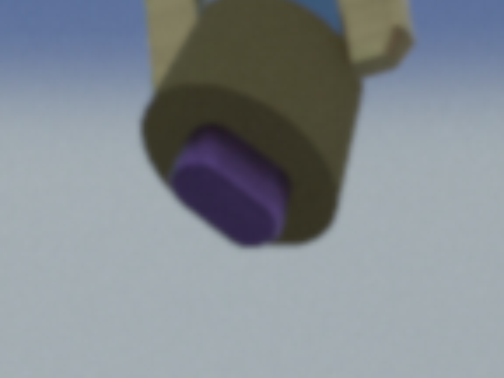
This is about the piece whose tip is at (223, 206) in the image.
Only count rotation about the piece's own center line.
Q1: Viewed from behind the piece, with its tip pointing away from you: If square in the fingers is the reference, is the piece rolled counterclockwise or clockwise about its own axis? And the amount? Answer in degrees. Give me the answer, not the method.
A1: Clockwise, 30°
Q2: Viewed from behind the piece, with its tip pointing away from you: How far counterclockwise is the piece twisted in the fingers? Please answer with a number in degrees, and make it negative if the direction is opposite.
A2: -30
